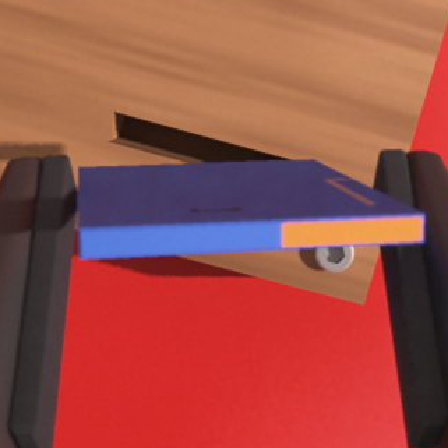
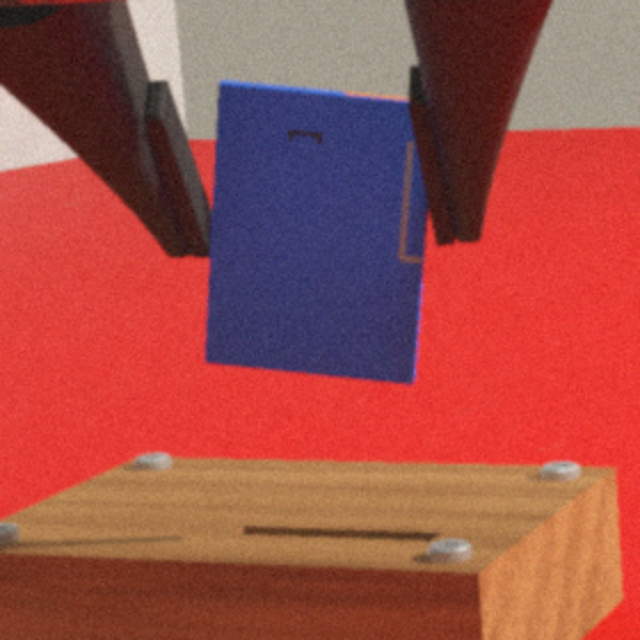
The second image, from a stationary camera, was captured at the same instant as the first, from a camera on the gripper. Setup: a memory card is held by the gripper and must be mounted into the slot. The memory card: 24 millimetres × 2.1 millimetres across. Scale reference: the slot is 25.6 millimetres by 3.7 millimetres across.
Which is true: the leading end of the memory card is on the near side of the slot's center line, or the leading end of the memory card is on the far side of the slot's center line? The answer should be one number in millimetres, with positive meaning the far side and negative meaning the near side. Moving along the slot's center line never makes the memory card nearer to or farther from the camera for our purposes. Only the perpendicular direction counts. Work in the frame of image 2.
-0.5
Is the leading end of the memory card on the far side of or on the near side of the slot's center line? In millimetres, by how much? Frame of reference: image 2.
Near side, 0.5 mm
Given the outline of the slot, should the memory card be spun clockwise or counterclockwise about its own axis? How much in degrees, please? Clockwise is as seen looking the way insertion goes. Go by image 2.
Clockwise, 16°
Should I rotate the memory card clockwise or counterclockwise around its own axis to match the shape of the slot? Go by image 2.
Clockwise
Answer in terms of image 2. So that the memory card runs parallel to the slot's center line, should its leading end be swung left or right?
Right
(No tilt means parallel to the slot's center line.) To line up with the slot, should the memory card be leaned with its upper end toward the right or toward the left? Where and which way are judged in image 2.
Its upper end should be leaned toward the left.
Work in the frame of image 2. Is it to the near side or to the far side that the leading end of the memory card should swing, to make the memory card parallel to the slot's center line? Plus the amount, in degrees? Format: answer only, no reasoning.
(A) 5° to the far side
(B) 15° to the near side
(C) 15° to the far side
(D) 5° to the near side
D
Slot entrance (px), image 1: (212, 154)
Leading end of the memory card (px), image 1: (198, 173)
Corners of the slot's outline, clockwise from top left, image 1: (114, 111), (317, 166), (309, 195), (107, 141)
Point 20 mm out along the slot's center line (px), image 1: (209, 166)
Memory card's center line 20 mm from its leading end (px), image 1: (229, 206)
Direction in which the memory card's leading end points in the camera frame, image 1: [-0.17, -0.20, 0.96]
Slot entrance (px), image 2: (334, 533)
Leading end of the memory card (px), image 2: (309, 372)
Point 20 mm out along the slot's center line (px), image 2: (320, 364)
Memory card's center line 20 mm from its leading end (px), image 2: (321, 199)
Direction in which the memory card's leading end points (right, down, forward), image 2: [-0.09, 0.96, 0.28]
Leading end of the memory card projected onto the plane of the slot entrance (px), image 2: (323, 535)
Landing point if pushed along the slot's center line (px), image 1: (203, 160)
